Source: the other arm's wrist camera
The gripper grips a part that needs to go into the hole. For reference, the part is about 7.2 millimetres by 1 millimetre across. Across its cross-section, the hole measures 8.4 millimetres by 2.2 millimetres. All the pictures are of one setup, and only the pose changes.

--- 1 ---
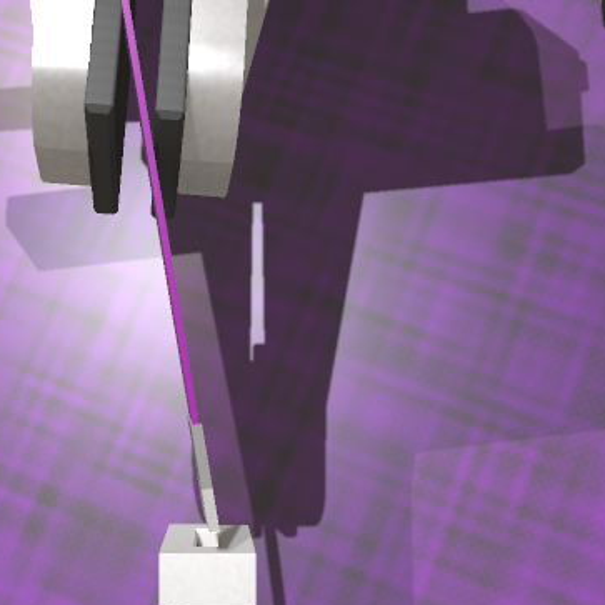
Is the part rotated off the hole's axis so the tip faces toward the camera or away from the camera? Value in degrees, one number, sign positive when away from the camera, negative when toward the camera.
7

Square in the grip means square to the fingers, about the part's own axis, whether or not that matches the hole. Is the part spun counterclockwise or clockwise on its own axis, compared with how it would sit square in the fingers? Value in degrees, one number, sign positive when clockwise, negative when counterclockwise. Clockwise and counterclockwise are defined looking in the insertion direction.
0

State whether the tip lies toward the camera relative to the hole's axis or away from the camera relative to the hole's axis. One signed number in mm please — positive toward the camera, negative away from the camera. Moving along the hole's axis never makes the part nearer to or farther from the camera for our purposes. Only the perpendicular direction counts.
5.1

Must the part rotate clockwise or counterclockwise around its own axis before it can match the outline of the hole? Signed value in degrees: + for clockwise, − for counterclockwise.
4
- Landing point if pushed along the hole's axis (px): (211, 547)

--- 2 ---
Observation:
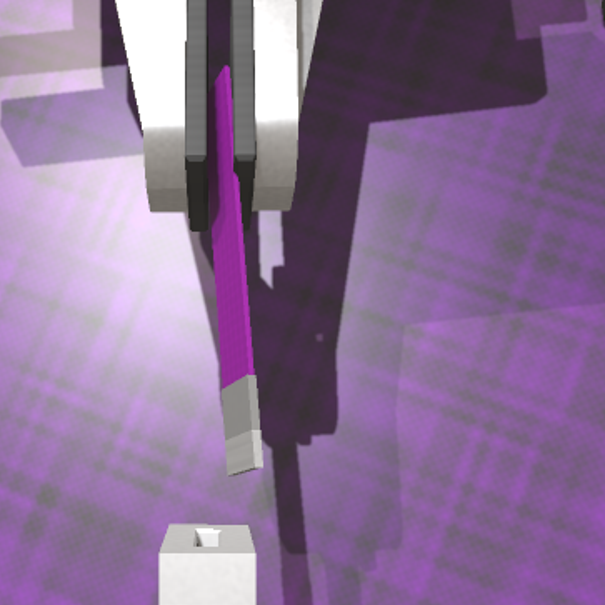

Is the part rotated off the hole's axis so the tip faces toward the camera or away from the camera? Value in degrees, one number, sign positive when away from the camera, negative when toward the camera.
-12

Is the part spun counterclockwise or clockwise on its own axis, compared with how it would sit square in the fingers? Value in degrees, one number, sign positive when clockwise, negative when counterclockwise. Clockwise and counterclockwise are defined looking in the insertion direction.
-23

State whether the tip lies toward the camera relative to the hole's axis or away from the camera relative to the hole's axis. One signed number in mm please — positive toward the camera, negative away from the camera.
-4.6

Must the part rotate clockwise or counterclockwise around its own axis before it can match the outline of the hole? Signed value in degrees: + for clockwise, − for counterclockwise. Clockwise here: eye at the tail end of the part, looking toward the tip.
23
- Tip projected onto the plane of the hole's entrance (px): (244, 529)

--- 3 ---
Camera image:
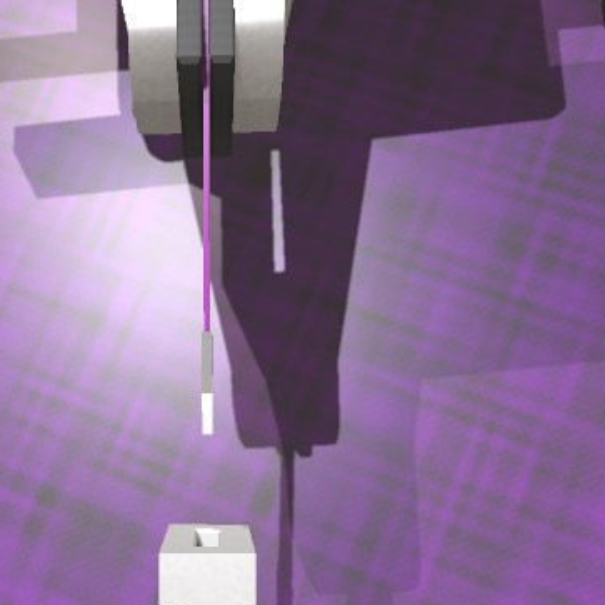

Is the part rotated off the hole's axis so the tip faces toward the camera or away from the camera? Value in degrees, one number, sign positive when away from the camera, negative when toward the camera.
0

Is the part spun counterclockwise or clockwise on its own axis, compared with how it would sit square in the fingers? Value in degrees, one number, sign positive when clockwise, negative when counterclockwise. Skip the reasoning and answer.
0

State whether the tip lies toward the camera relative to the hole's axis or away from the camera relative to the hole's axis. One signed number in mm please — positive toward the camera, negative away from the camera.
0.0

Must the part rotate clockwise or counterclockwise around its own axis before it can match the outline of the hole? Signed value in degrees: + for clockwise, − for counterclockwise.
0
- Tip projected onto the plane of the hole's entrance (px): (207, 537)

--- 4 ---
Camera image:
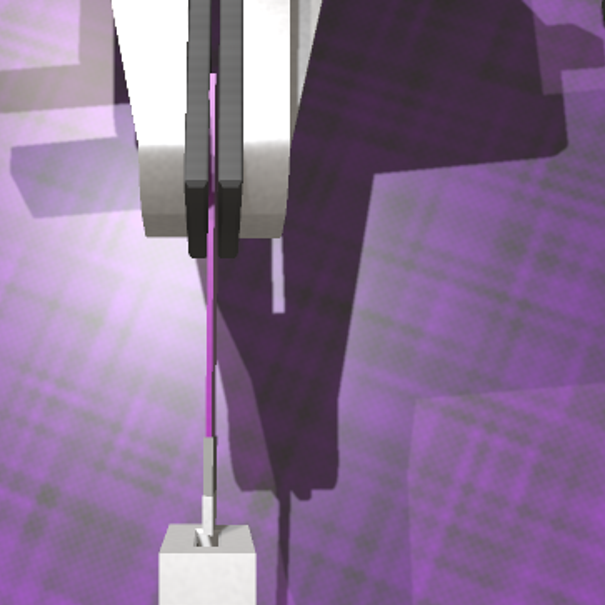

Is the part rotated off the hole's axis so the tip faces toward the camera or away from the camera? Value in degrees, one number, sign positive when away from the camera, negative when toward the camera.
-1

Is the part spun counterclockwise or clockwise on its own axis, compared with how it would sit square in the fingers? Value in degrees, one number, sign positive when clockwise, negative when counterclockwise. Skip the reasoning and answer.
3

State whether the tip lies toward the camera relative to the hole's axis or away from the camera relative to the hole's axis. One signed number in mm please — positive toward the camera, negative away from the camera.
-3.1

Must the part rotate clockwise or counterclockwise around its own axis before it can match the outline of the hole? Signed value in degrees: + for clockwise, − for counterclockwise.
-3
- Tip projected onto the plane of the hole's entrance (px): (209, 531)

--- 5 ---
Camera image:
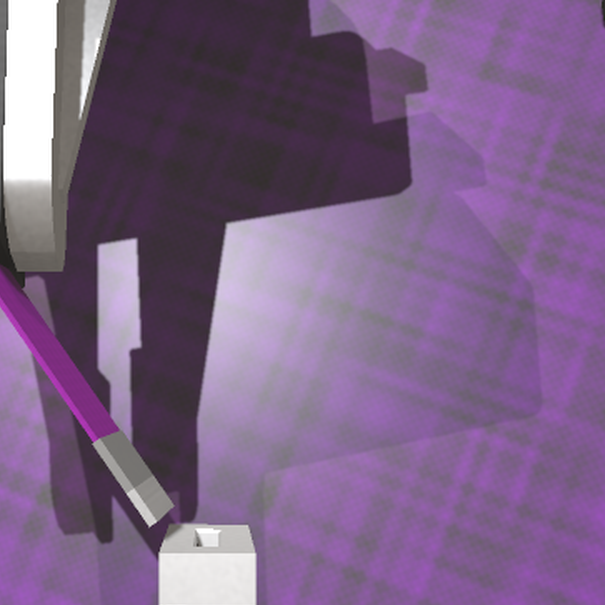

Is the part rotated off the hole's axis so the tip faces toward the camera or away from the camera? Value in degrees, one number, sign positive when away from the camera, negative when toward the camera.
-5

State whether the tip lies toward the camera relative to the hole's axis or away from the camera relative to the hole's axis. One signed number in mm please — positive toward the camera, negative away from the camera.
-0.1

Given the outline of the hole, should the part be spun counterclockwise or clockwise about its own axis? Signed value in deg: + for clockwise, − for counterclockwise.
-12
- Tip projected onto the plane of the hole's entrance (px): (162, 537)

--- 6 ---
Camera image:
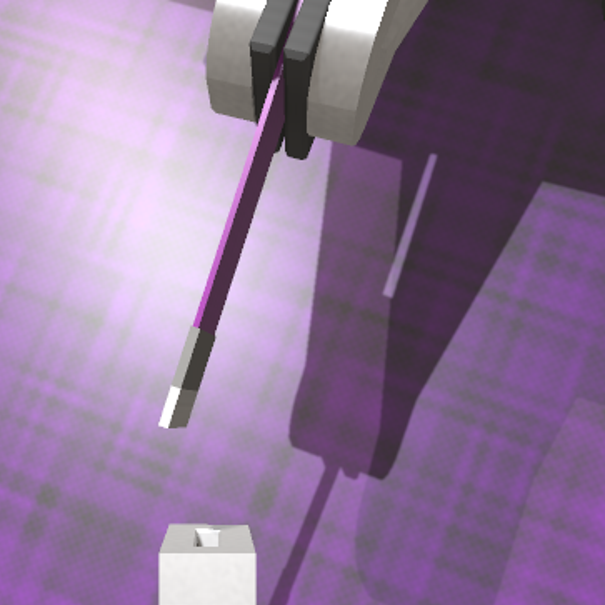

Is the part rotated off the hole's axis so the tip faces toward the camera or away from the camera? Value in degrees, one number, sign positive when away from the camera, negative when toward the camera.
4

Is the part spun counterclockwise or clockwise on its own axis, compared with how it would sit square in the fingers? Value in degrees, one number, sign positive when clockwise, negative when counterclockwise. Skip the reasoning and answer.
1

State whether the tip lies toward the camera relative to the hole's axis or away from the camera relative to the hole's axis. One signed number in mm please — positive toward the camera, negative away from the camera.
1.7

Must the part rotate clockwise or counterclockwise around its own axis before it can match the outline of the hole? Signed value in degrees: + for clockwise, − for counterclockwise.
-12
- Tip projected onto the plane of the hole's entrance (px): (173, 540)

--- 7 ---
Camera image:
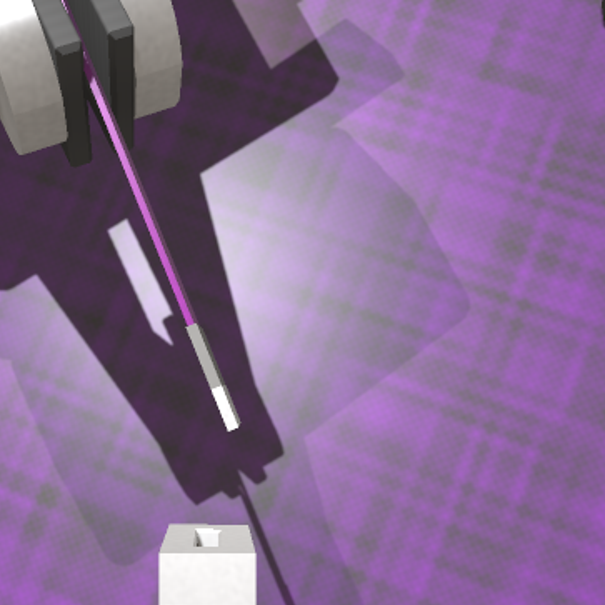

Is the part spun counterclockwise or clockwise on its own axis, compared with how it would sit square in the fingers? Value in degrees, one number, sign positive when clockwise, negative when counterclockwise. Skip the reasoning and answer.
17

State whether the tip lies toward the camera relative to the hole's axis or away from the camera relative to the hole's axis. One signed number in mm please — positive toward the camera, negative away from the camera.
6.6

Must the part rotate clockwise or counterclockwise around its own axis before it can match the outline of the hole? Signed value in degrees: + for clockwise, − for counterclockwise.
-4
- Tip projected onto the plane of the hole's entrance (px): (235, 551)

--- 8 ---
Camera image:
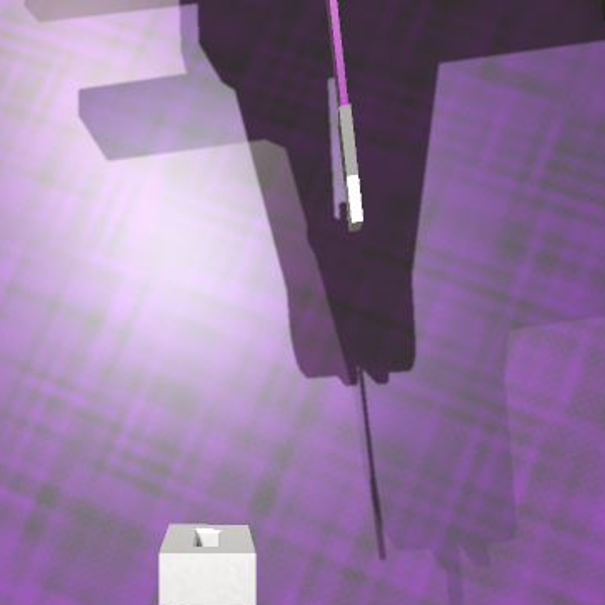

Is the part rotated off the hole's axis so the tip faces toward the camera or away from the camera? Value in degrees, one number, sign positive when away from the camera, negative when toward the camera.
6

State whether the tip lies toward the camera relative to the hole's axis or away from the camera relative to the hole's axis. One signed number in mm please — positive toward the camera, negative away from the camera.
5.2

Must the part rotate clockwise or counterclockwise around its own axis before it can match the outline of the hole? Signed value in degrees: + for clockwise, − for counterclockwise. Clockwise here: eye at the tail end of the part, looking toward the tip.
-9
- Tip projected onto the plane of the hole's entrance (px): (356, 551)
